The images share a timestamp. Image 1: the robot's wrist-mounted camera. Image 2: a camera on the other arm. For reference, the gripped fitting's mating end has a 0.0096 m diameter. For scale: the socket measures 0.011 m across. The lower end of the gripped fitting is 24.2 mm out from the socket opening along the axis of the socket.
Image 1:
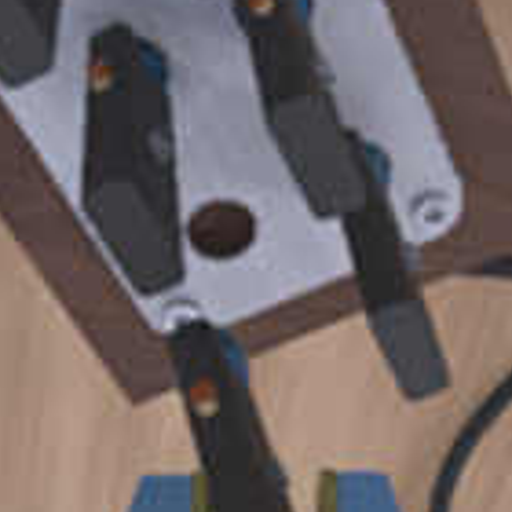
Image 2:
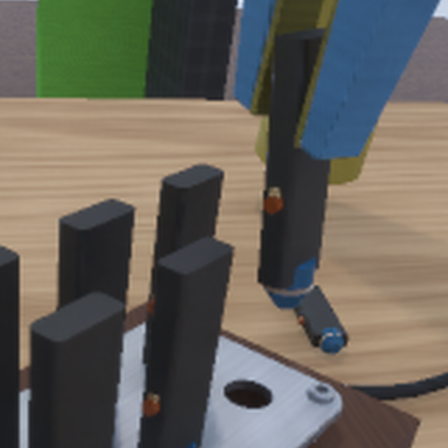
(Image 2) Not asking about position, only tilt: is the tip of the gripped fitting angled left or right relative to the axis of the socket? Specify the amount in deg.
Right, 6°

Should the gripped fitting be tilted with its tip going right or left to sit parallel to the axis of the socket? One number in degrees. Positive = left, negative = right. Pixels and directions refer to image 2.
6

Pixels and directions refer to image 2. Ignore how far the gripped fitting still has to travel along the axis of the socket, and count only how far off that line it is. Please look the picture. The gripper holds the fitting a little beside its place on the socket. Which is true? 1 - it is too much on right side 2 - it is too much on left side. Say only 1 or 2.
1

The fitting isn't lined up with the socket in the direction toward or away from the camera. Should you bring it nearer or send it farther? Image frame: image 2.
Farther

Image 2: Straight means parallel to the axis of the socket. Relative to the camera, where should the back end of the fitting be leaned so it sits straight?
Toward the camera

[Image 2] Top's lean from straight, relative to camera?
4° away from the camera.

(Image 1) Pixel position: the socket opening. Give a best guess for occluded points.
(221,230)

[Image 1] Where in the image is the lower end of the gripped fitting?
(200,337)

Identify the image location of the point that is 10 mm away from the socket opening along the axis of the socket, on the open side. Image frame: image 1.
(226,268)

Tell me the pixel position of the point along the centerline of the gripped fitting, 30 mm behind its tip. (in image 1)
(247,485)

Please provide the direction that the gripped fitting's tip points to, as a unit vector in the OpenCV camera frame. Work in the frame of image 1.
[-0.21, -0.60, 0.77]

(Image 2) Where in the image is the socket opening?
(248,393)

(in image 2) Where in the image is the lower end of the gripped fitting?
(285,305)

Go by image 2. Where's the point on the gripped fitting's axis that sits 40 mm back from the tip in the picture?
(306,88)

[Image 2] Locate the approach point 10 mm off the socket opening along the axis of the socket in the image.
(256,355)

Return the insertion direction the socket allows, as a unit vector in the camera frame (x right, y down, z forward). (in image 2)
[-0.09, 0.80, 0.60]

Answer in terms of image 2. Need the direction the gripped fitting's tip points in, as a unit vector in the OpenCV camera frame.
[0.01, 0.85, 0.53]

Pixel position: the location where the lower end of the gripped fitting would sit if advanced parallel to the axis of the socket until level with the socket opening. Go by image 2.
(263,404)

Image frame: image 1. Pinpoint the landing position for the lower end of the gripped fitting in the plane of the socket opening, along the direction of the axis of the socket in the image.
(190,237)

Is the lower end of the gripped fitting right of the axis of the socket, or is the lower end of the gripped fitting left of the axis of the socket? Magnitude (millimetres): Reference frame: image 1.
Left, 5 mm

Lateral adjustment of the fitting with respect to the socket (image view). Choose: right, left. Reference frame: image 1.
Right
